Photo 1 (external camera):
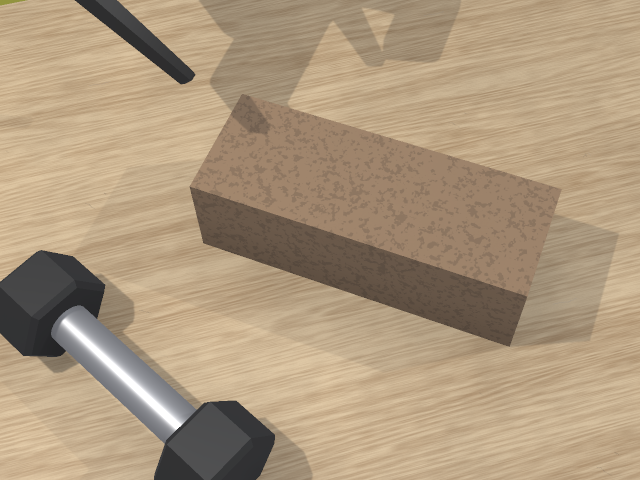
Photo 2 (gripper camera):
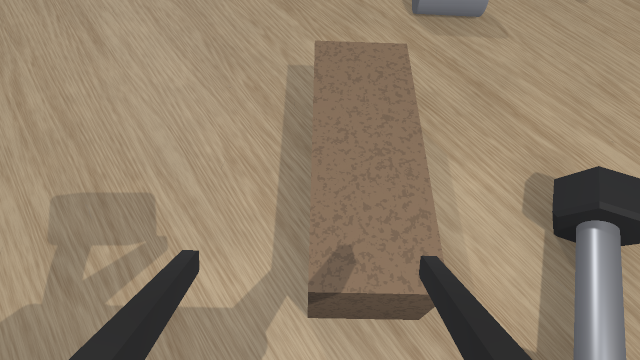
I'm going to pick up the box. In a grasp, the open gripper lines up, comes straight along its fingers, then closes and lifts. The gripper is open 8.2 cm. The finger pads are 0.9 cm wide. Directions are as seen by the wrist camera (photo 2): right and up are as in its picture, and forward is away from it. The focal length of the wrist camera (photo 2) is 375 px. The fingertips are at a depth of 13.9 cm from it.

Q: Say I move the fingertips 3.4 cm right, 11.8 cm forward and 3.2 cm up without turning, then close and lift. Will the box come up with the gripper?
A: Yes.

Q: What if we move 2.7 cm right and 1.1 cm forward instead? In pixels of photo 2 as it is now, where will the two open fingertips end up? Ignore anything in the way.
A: (276, 253) and (480, 258)

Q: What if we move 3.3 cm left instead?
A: (108, 259) and (330, 264)
